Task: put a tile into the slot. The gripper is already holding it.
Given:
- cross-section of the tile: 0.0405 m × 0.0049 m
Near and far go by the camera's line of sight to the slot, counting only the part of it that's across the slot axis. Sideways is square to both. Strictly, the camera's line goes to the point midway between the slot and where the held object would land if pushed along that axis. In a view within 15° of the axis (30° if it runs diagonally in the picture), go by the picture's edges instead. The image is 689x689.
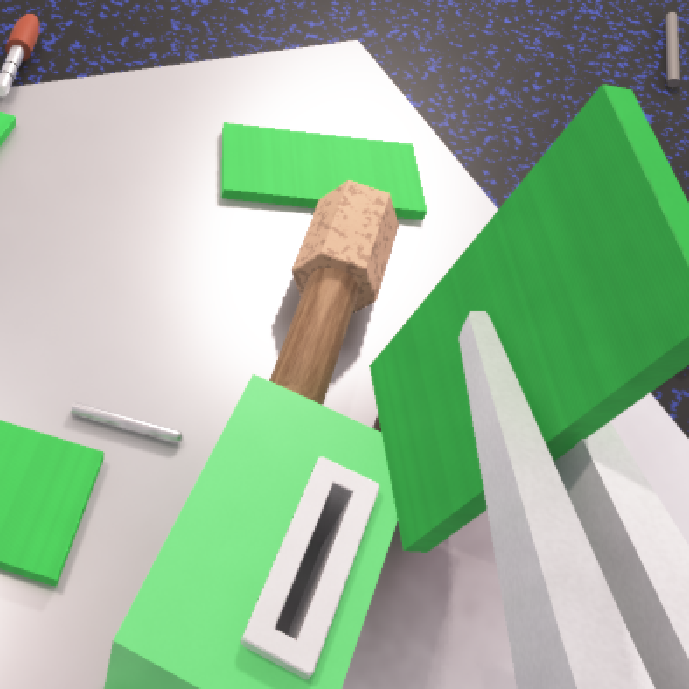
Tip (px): (395, 453)
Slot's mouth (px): (316, 555)
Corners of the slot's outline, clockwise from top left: (333, 482), (353, 491), (297, 639), (274, 628)
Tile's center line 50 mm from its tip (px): (535, 318)
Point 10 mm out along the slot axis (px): (327, 537)
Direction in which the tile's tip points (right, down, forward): [-0.23, 0.58, 0.78]
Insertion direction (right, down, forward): [-0.10, 0.64, 0.76]
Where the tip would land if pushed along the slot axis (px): (342, 540)
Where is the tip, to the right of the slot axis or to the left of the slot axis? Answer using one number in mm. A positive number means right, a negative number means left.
+3
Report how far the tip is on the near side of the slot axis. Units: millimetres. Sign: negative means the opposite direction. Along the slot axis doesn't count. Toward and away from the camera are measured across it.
-7
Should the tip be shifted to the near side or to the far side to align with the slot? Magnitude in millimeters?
Near side, 7 mm
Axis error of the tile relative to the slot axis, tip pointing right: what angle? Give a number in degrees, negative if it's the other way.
-8.2
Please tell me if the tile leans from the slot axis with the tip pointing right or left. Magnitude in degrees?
Left, 8.2°
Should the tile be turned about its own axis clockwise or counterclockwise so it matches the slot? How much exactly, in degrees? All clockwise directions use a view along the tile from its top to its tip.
Clockwise, 28.0°
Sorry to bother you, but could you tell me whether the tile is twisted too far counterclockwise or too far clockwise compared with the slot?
Counterclockwise
